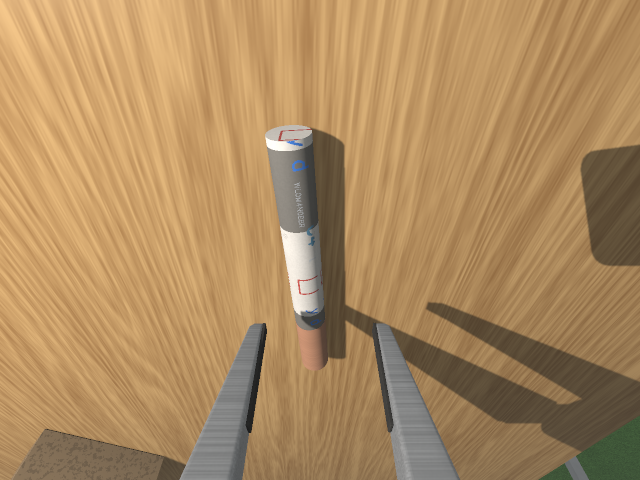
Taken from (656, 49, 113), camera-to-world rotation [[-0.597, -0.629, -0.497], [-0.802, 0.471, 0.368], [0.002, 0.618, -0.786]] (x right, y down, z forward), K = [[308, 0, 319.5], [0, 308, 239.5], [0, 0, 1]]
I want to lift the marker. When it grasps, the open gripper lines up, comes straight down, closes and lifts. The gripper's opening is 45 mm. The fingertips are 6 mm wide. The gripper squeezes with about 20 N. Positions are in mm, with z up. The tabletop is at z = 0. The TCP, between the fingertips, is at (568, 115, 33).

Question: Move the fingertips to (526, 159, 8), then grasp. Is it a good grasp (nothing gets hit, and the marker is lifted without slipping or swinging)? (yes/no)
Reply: yes

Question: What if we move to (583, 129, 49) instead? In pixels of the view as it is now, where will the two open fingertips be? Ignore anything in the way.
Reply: (203, 358) and (323, 358)

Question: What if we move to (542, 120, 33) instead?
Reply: (296, 358) and (391, 358)

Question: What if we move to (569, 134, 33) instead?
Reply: (233, 342) and (333, 342)

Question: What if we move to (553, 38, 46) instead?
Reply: (465, 296) and (603, 296)

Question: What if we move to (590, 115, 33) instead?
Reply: (228, 299) and (343, 299)

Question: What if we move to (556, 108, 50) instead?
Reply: (294, 372) and (409, 372)

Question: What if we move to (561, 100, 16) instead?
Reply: (305, 291) and (402, 291)
